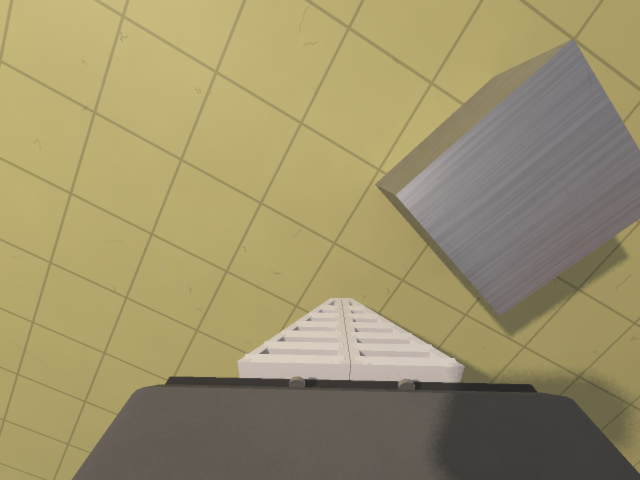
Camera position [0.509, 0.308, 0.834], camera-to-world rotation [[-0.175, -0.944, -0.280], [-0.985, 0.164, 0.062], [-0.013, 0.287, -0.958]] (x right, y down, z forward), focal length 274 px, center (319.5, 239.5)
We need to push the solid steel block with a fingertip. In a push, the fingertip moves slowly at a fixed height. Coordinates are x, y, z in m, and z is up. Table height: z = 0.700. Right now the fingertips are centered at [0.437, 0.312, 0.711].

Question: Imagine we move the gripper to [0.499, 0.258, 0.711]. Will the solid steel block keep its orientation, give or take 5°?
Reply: No
